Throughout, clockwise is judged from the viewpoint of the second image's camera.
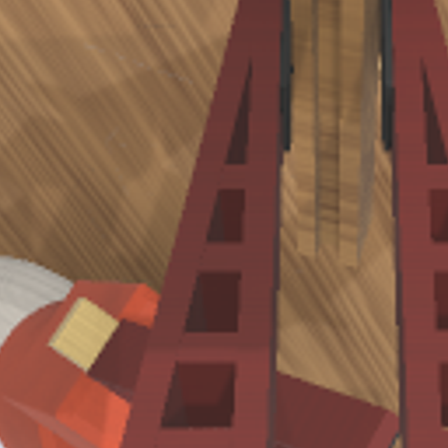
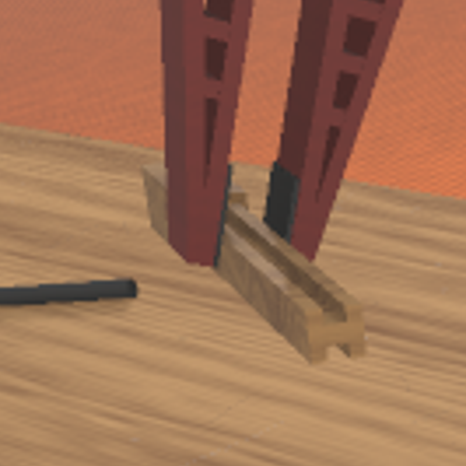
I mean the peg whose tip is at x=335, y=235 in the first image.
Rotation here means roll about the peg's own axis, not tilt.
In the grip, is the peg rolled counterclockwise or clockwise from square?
Counterclockwise
